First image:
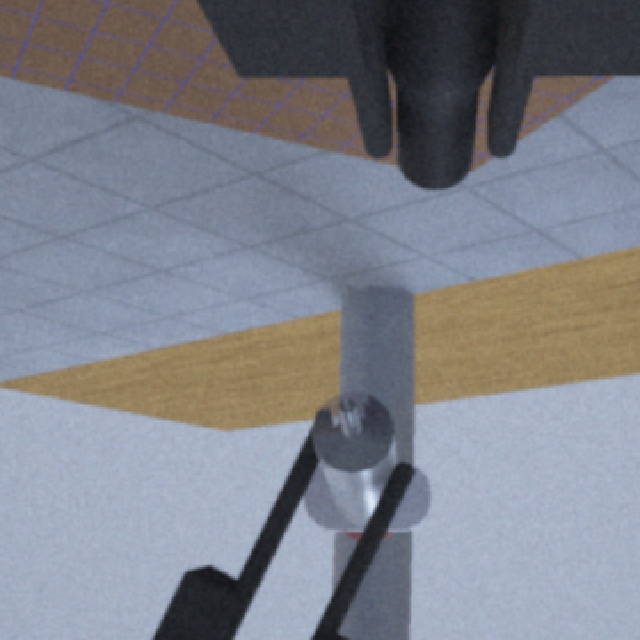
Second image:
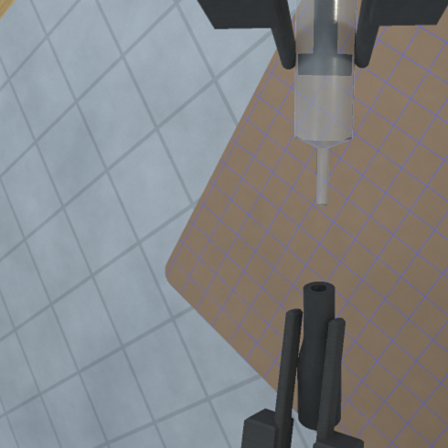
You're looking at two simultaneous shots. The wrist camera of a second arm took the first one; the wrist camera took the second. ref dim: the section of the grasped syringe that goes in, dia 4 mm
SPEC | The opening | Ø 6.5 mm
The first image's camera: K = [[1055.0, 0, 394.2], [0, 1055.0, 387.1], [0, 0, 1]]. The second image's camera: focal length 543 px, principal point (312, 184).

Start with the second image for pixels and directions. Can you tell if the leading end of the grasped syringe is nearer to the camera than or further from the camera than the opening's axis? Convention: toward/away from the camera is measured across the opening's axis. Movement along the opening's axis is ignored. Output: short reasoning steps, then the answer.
The second image: tip at (322, 204), opening at (319, 288)
The first image: tip at (347, 405), opening at (435, 157)
Let g be the gap along the axis, d the offset away from the second image's camera, and s the offset to the right in the second image
s ≈ 1.1 mm
In the second image it looks 25.5 mm out along the axis: 0.91 g + 0.42 d = 25.5
In the first image it looks 47.8 mm out along the axis: 0.53 g - 0.76 d - 0.36 s = 47.8
Solving: g = 43.3 mm, d = -33.2 mm
Answer: Nearer
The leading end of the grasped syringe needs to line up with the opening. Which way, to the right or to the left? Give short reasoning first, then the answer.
Tip at (322, 204), opening at (319, 288)
Gap along the axis ≈ 43.2 mm
Pushed straight in, it lands at (322, 330)
Its miss has a component of 3.1 px to the right
Scale that way ≈ 2.78 px/mm
Offset = 3.1 / 2.78 = 1.1 mm
Answer: Left
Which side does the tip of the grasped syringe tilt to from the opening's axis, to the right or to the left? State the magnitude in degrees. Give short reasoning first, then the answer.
Tip at (322, 204)
50 mm back along its center line: (325, 38)
If it were straight, that would be at (321, 38)
The difference has a component of 3.7 px to the right
At about 3.43 px/mm, that's 3.7 / 3.43 = 1.1 mm
Its rear end leans asin(1.1 / 50) = 1° that way, so its tip points to the left
Answer: Left, 1°
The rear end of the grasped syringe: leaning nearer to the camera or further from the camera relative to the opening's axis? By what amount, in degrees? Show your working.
If it were straight, the grasped syringe would be seen about 74° from end-on
It's seen about 77° from end-on
Its rear end leans 77 - 74 = 3° further from the camera, so its tip points nearer to the camera
Answer: Further, 3°
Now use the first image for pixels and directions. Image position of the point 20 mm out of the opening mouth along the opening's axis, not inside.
(432, 216)
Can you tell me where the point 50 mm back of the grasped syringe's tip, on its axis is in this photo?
(359, 462)
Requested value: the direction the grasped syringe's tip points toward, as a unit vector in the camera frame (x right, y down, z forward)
[-0.02, -0.29, -0.96]
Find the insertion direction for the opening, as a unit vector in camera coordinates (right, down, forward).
[-0.01, -0.34, -0.94]
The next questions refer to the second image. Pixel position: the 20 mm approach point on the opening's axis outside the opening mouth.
(319, 239)
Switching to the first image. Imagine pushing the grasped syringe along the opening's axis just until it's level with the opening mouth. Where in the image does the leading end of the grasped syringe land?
(331, 316)
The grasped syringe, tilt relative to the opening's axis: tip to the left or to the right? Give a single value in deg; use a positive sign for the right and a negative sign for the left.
0
